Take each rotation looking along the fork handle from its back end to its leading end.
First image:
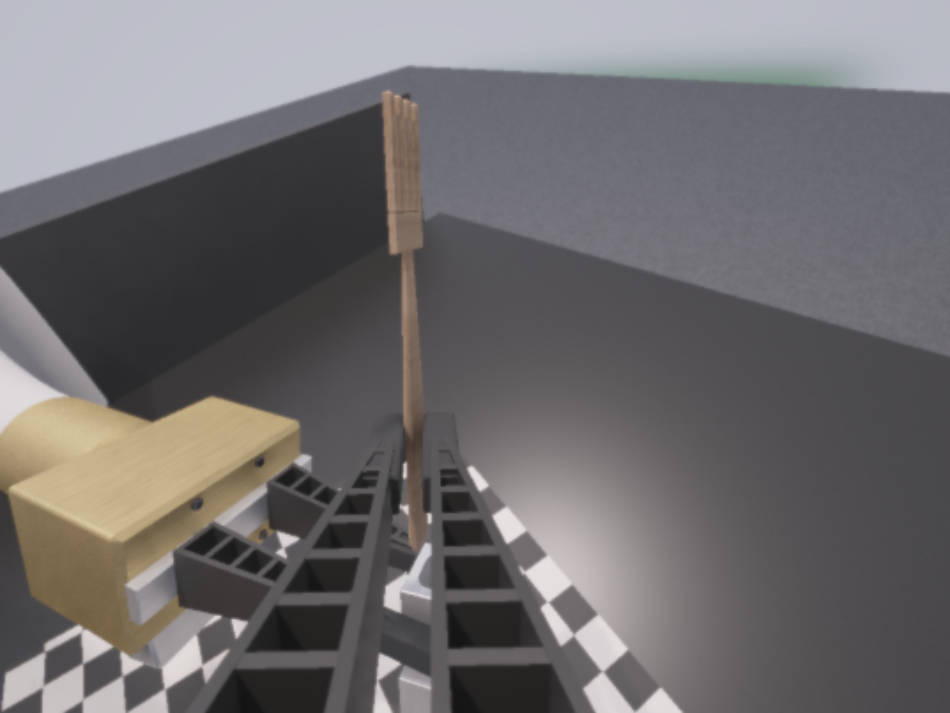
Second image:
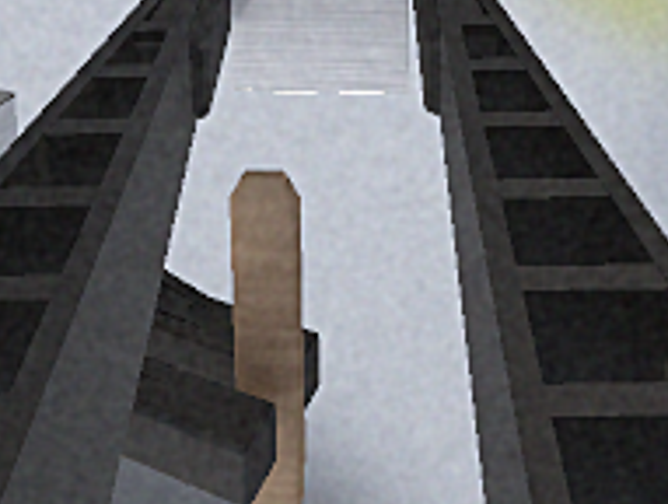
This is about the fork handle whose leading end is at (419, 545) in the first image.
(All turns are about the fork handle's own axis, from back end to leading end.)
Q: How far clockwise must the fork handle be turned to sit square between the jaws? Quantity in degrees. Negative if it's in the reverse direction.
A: -20.0

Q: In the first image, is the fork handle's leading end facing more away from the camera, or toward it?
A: away

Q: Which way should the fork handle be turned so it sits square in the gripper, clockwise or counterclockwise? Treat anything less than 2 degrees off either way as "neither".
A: counterclockwise
